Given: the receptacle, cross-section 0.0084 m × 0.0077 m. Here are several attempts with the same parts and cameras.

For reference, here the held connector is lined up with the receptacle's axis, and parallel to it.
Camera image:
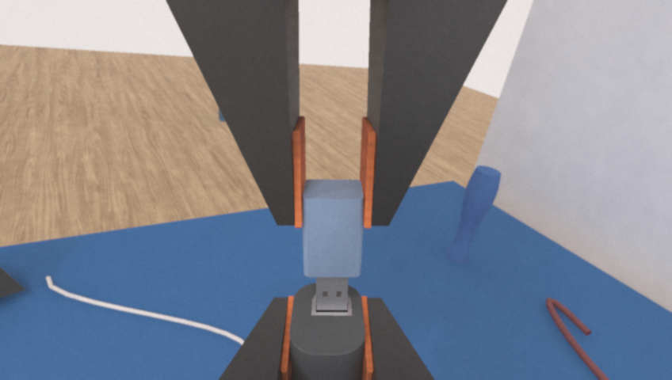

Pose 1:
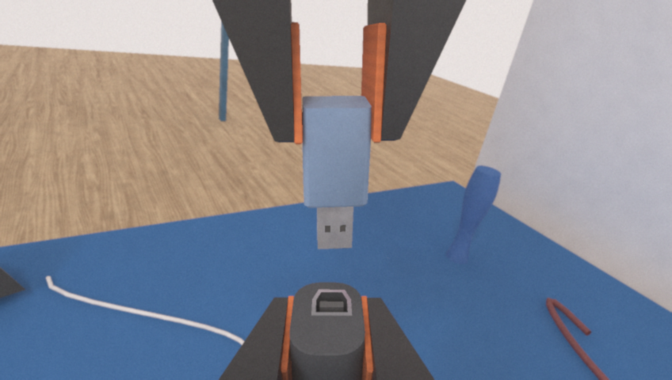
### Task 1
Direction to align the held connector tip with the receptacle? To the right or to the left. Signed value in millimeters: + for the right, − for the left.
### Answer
-0.3
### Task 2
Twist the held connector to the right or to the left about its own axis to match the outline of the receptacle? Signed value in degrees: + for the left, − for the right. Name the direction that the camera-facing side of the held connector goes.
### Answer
4
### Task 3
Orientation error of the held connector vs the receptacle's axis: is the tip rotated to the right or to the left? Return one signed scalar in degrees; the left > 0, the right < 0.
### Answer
0
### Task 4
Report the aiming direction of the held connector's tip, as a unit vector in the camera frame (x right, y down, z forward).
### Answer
[-0.02, 0.89, 0.45]
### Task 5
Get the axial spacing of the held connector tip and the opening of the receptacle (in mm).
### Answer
21.0
